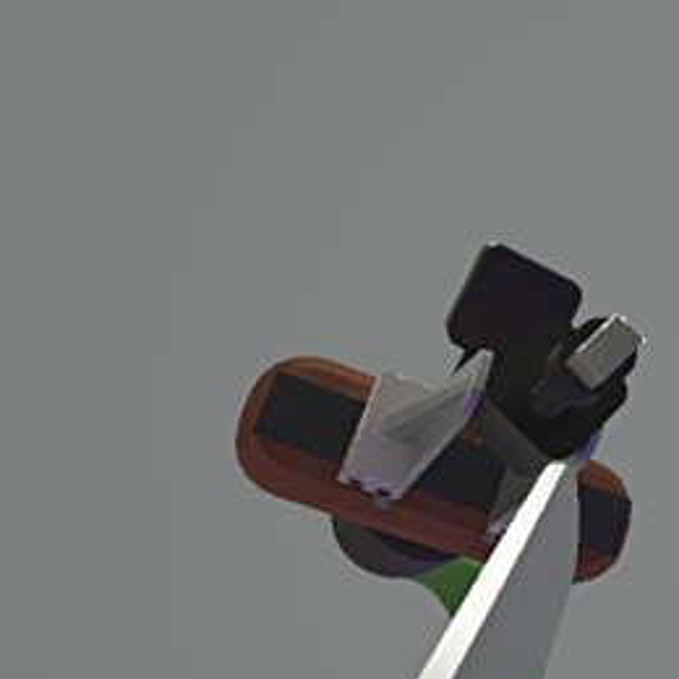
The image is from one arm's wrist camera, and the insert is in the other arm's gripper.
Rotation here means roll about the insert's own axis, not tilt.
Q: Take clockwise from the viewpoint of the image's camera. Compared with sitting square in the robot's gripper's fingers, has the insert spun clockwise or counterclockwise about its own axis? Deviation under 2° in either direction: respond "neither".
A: Clockwise
